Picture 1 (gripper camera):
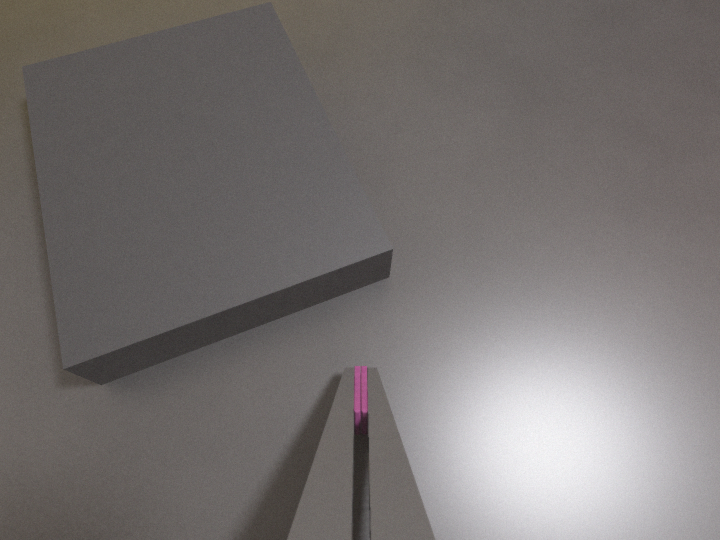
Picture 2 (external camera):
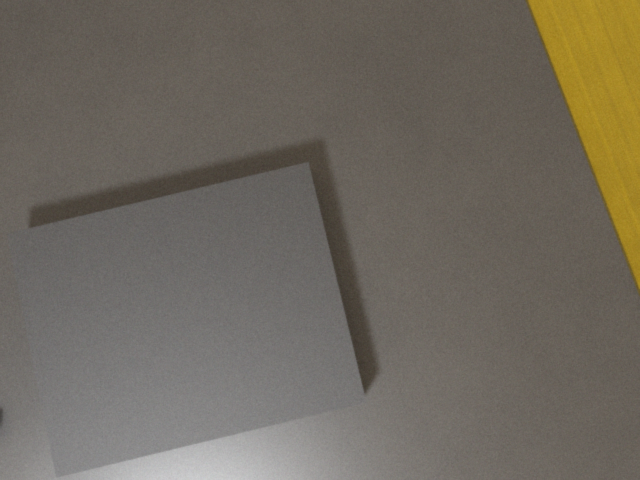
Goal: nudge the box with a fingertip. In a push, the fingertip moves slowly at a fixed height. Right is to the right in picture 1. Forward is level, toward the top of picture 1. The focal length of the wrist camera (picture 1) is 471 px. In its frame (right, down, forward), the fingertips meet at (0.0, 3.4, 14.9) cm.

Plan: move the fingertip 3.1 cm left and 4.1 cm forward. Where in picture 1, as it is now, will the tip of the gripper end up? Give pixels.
(272, 260)

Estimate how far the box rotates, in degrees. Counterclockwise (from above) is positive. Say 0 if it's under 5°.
0

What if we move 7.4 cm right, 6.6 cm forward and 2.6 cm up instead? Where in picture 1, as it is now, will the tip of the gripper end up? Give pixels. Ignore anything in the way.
(588, 154)

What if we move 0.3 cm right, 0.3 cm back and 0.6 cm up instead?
(371, 381)

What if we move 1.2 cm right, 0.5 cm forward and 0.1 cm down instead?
(397, 361)

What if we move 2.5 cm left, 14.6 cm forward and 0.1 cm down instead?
(304, 54)

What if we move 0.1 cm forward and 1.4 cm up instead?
(360, 361)

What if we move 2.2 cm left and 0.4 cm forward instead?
(291, 363)

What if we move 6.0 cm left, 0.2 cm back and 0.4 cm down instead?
(173, 384)
